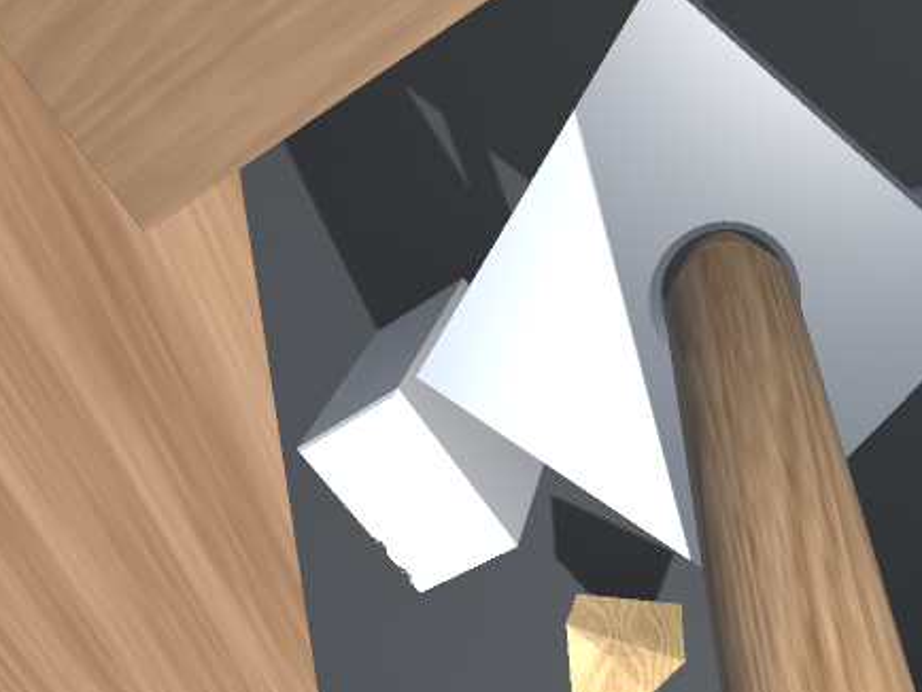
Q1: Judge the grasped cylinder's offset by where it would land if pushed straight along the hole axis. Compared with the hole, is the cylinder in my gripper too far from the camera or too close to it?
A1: It's too close to the camera.

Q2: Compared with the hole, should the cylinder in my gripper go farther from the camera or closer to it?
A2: It should go farther from the camera.

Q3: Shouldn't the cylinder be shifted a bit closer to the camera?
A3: No

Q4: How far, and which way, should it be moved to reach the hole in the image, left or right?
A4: 0.8 mm right

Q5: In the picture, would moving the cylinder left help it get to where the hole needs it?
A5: No

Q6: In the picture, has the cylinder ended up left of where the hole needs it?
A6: Yes

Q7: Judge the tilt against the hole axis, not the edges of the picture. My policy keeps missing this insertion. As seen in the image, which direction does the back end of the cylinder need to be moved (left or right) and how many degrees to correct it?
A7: Left, 10 degrees

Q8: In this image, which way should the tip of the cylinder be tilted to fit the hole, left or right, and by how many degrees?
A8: Right, 10 degrees

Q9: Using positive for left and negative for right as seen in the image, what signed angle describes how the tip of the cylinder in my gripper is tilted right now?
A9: 10°

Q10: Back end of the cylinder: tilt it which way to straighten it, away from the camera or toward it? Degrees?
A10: Toward the camera, 9°

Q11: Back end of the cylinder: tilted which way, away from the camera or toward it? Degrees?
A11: Away from the camera, 9°
